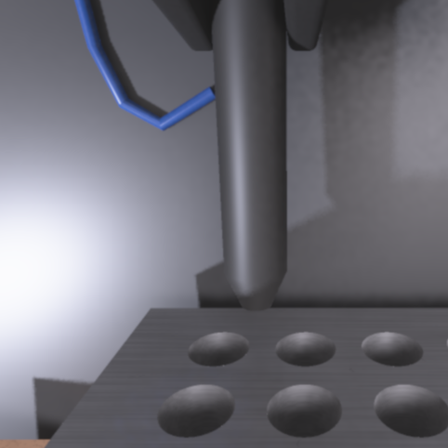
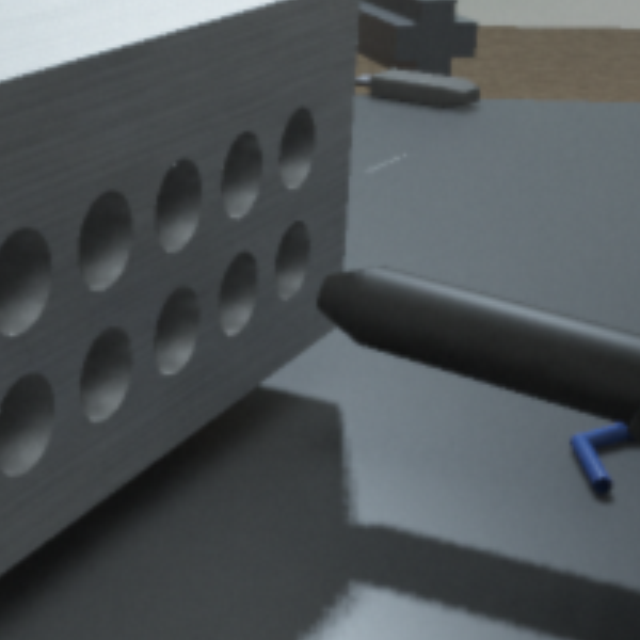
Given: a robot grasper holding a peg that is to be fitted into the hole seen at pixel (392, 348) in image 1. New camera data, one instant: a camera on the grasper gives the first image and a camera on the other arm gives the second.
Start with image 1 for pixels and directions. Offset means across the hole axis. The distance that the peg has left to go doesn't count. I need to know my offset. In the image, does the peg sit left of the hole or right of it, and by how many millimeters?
Left of it, 24.7 mm
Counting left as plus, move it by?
-24.7 mm
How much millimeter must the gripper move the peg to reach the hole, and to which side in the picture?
24.7 mm to the right
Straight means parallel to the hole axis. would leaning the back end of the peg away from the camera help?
no
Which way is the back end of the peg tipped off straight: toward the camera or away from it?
The back end is tipped away from the camera.
